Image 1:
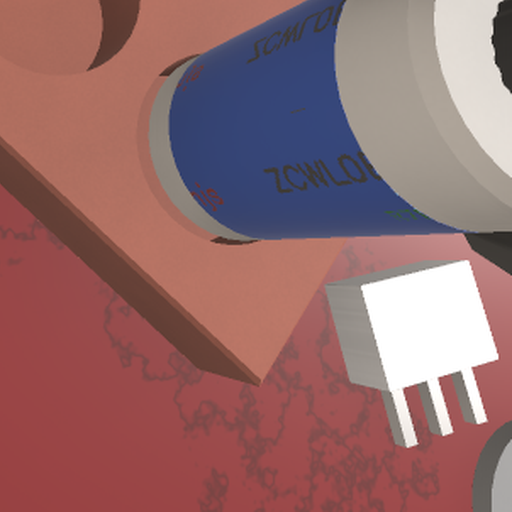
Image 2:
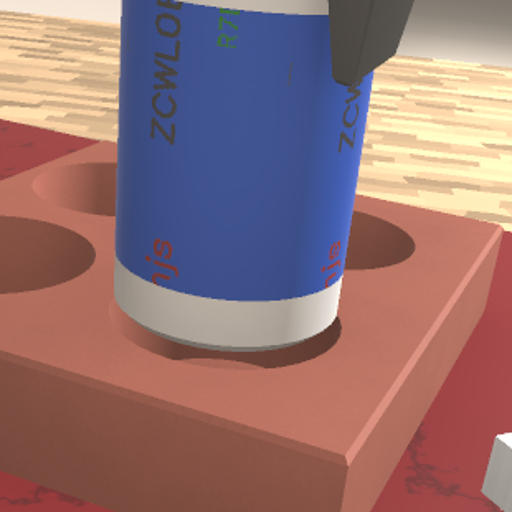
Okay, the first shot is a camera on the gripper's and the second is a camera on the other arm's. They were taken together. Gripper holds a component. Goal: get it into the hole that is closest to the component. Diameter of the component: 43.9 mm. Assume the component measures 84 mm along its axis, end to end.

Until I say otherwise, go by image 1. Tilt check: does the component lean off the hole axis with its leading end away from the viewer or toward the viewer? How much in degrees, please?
0 degrees
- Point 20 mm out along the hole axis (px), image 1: (282, 130)
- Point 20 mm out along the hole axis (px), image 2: (234, 218)
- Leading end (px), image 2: (225, 305)
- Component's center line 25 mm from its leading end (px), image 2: (236, 181)
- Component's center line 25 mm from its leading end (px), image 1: (305, 125)
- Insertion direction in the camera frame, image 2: [-0.08, 0.87, 0.49]
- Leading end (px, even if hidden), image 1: (229, 145)

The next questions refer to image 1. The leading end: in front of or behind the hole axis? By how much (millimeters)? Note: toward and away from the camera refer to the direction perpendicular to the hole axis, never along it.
0.4 mm in front
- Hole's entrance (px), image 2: (225, 314)
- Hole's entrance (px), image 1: (225, 145)
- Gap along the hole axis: 2.1 mm
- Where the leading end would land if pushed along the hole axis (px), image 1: (224, 146)
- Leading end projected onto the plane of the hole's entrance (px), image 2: (224, 315)
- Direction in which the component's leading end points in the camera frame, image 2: [-0.09, 0.87, 0.49]

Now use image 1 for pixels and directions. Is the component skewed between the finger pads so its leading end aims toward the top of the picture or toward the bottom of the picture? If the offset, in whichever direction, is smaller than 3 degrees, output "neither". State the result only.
Down
